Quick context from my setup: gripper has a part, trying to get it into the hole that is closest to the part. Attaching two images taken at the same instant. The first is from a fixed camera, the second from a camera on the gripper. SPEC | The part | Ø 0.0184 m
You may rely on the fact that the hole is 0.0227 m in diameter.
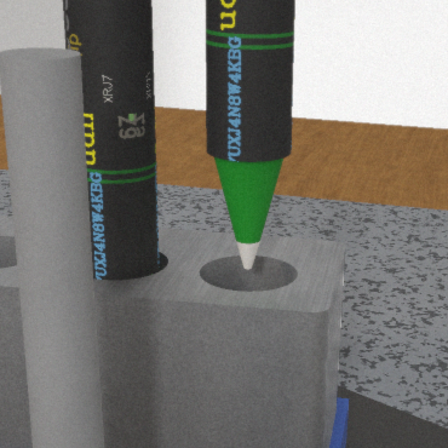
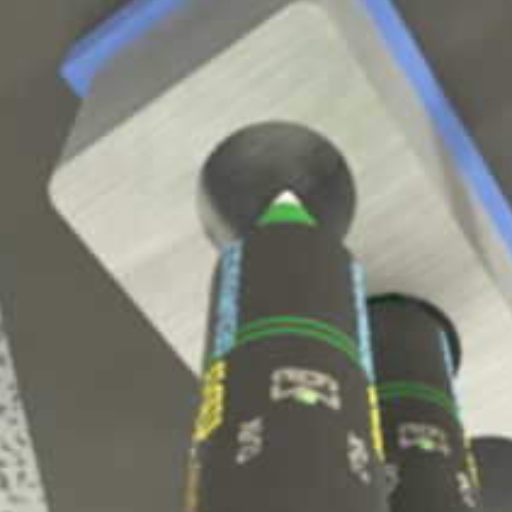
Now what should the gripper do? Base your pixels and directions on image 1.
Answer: Shift the part 2 mm to the far side. Then push it straight in.
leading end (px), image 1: (247,267)
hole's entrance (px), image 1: (248,272)
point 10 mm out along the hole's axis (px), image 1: (249,231)
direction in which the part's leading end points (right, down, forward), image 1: [-0.03, 0.92, 0.39]
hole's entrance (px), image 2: (276,201)
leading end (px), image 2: (286,199)
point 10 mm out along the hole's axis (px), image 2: (275,232)
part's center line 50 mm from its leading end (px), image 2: (286,396)
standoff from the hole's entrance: 2 mm
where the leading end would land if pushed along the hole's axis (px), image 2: (286,193)
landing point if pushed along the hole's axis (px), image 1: (247,275)

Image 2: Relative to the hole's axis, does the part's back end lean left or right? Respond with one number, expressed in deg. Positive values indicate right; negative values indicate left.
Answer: 0
